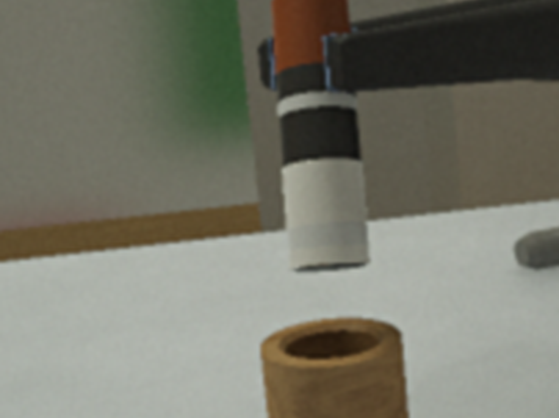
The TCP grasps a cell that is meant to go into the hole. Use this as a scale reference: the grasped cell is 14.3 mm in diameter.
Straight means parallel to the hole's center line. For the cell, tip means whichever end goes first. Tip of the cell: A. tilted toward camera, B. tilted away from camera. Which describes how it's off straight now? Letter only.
A
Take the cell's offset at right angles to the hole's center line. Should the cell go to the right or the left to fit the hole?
It should go to the left.
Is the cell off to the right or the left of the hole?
It's off to the right.
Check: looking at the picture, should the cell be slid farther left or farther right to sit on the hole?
Farther left
